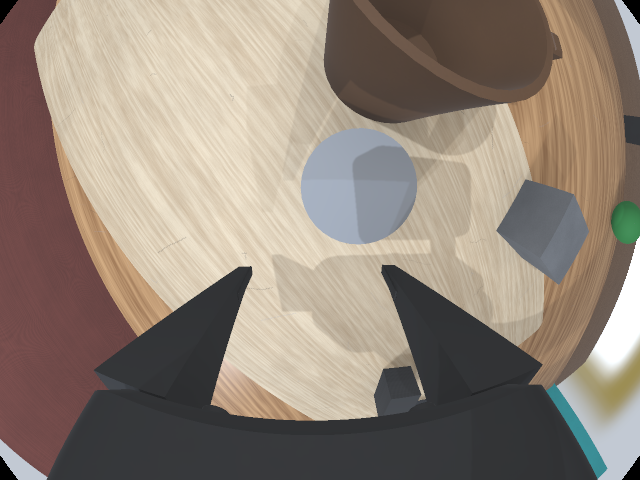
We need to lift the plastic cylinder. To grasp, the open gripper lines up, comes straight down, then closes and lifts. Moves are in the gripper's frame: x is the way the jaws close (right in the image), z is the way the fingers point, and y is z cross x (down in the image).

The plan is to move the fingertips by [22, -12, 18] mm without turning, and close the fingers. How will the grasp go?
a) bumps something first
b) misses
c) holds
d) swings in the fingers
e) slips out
e

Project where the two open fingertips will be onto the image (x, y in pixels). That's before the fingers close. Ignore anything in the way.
[295, 236] and [411, 235]

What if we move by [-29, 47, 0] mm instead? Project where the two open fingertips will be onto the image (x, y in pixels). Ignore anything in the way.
[221, 332] and [325, 336]

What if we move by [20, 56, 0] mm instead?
[296, 345] and [399, 341]

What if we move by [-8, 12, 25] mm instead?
[251, 266] and [357, 266]

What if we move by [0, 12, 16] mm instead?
[261, 273] and [372, 272]

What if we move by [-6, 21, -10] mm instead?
[242, 313] and [369, 313]

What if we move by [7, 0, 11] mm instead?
[269, 260] and [389, 258]
